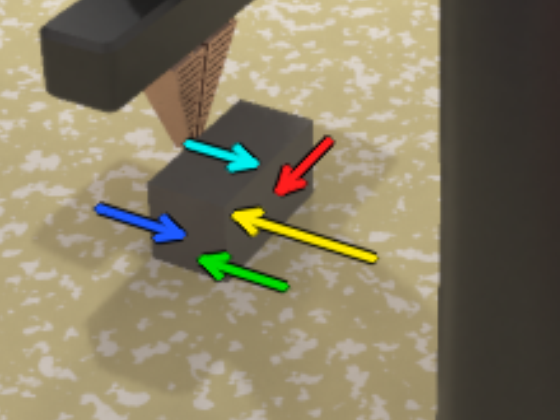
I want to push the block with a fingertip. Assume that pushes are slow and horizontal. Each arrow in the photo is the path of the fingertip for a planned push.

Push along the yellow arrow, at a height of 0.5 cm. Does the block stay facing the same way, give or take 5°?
Yes.
